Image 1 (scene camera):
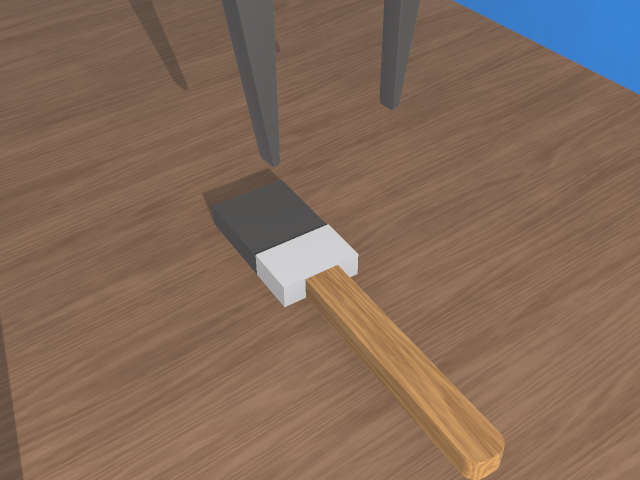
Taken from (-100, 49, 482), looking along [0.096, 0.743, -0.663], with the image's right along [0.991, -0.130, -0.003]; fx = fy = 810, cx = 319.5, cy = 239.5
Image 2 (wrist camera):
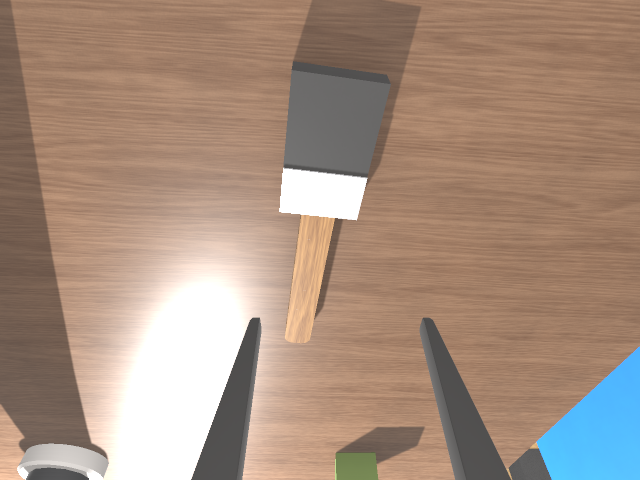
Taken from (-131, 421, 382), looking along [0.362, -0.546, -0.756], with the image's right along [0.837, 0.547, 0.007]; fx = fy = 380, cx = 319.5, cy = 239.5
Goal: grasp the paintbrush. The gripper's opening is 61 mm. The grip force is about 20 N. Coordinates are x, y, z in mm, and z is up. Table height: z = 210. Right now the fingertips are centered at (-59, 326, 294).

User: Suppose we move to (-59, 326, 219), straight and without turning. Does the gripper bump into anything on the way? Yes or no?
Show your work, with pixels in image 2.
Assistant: Path of the gripper's tip: (341, 323) to (334, 206)
Height above the table: 84 mm to 9 mm
Nothing is in the way.
Answer: No
